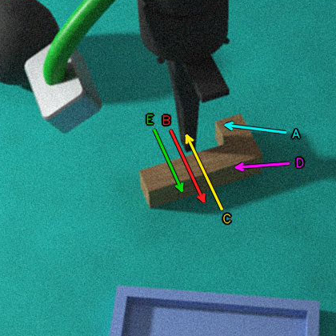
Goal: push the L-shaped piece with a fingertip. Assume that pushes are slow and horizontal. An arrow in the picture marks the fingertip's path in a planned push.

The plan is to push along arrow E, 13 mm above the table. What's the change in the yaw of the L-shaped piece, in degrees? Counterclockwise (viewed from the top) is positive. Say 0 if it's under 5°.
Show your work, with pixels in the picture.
The push goes from [154, 130] to [181, 190].
In the picture, it goes mostly down.
The center of mass is at [207, 164].
The push's line passes left of the center of mass.
Pushing down, left of the center of mass, turns it counterclockwise.
Answer: 31
